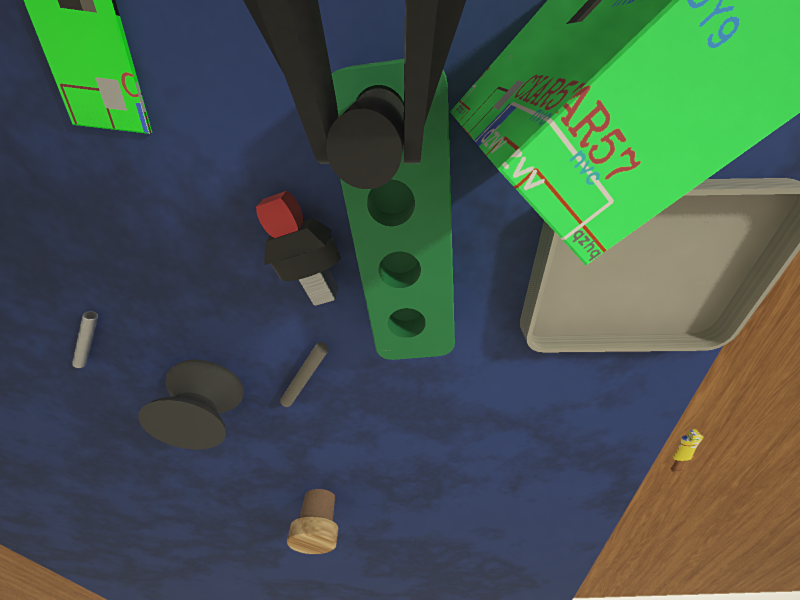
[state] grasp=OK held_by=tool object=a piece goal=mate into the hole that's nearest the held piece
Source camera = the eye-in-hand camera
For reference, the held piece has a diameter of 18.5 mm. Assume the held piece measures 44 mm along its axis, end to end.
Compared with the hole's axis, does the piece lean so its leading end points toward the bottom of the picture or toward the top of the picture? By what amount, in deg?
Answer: 1° up
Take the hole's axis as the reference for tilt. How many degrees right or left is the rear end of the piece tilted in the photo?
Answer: 2° left.
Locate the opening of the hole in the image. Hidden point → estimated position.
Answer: (379, 117)
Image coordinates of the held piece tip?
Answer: (379, 119)
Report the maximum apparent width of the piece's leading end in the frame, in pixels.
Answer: 60
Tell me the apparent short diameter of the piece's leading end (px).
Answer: 53
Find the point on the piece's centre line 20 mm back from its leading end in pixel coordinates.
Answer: (373, 131)
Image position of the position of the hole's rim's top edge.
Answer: (378, 84)
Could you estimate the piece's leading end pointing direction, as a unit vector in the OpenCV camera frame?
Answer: [0.04, -0.60, 0.80]
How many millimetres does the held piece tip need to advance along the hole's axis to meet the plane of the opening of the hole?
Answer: Hard to tell when looking along the axis: probably 0 to 10 mm. A look from the side would settle it.
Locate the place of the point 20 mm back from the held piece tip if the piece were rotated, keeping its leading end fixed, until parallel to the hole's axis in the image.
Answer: (376, 130)
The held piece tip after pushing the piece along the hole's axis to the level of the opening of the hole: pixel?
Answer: (379, 118)
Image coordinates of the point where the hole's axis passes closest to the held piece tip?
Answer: (379, 118)
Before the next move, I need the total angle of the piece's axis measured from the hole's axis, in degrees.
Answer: 2
